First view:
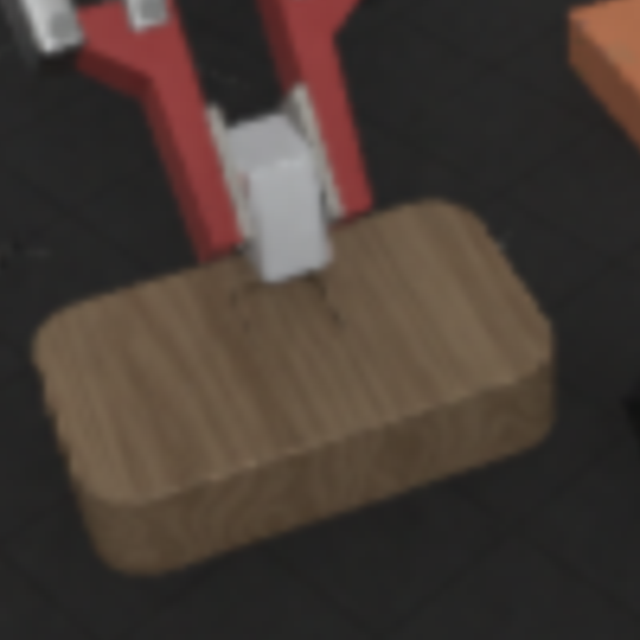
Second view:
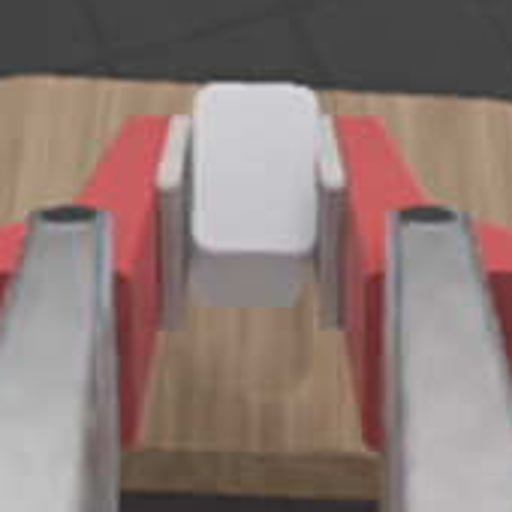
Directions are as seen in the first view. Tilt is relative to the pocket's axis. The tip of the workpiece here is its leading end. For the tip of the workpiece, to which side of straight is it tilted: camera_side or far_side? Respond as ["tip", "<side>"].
["tip", "camera_side"]

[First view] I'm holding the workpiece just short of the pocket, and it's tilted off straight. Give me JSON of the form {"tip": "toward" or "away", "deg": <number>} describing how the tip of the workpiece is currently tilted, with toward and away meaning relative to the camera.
{"tip": "toward", "deg": 10}

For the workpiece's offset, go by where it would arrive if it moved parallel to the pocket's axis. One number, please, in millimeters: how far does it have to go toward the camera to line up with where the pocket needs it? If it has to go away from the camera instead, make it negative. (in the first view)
-2.8 mm

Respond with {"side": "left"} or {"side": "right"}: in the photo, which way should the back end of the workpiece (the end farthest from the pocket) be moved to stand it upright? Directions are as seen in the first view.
{"side": "right"}

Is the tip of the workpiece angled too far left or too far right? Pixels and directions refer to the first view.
Too far right

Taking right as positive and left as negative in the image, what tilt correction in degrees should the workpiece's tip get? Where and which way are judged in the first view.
-2°

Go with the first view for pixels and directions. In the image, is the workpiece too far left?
No

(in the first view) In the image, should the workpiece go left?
Yes

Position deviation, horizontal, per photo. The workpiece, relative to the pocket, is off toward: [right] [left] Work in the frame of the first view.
Right
